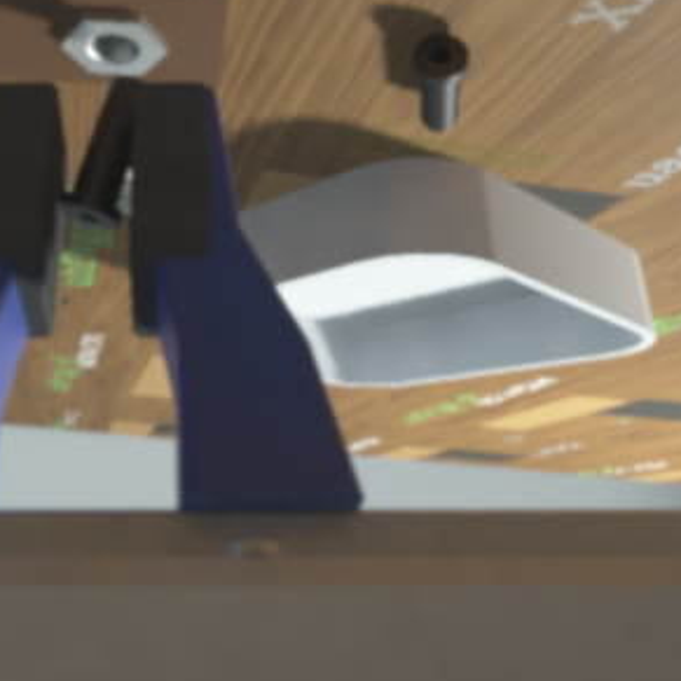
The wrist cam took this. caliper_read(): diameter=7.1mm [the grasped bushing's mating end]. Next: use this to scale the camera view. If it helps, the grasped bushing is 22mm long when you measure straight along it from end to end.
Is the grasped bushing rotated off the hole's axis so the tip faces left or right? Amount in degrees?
13° right

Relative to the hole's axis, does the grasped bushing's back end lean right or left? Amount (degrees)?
13° left

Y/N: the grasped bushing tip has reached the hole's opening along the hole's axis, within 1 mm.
No

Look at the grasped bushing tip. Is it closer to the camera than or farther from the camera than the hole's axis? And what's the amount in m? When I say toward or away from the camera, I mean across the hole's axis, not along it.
0.000 m
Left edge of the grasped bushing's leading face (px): (111, 79)
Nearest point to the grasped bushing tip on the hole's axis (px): (110, 85)
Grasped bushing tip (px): (133, 86)

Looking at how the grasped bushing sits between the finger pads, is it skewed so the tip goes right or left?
Right
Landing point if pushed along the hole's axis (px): (136, 50)
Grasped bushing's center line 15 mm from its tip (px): (102, 175)
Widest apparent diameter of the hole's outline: 49 px
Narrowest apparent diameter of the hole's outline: 27 px

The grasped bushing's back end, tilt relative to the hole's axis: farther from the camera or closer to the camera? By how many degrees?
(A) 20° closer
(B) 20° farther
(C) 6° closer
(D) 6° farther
D

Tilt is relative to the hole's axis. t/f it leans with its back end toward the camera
false
